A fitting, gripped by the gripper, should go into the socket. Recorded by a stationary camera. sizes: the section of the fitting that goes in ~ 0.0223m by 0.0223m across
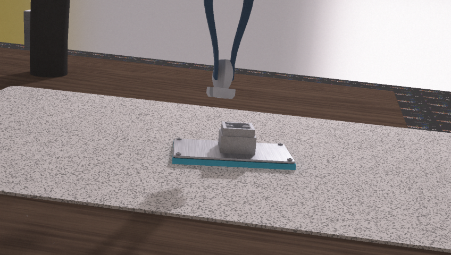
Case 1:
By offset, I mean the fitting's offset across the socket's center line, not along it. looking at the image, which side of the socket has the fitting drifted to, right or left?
left
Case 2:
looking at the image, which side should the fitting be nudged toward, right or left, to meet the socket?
right
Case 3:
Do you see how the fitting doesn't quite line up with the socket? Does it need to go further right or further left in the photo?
It needs to go further right.
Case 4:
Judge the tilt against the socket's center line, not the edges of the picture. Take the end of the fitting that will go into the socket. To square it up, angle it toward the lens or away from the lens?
Away from the lens
